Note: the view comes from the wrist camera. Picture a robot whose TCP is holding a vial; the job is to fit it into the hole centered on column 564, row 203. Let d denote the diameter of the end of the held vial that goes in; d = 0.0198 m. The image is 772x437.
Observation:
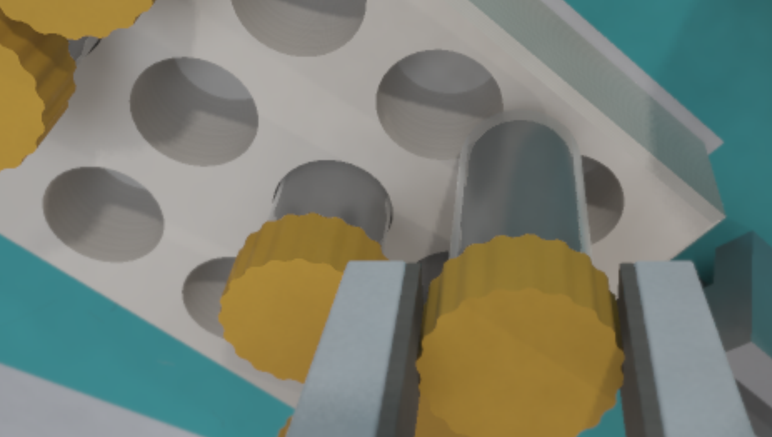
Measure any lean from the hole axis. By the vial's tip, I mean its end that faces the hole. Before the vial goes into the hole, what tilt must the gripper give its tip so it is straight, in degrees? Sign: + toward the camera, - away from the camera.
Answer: +4°
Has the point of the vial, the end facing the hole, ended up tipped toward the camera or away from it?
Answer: Away from it
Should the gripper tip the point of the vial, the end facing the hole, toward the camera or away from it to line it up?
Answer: Toward the camera
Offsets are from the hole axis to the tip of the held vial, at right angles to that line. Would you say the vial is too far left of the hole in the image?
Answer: Yes
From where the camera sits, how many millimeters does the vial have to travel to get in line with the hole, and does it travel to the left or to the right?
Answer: 7.1 mm, to the right
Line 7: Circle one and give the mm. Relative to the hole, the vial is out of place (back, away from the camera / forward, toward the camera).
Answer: Forward, toward the camera, 11.3 mm
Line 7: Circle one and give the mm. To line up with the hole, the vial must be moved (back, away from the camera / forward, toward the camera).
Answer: Back, away from the camera, 11.3 mm
